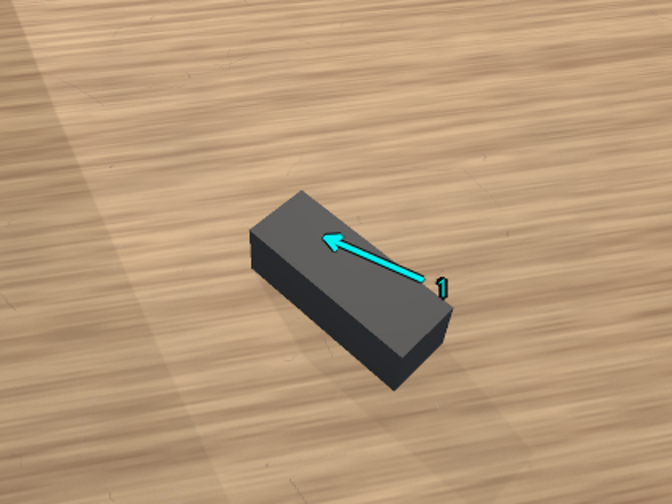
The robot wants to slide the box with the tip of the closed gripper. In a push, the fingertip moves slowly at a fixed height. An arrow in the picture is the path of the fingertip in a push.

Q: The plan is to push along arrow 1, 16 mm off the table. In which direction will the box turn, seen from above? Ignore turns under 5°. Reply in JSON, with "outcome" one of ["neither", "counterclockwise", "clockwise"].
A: {"outcome": "counterclockwise"}

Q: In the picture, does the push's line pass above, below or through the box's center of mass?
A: Above it

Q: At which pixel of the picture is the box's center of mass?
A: (346, 286)

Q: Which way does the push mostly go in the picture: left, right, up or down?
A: left

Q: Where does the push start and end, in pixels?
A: From (421, 279) to (326, 237)
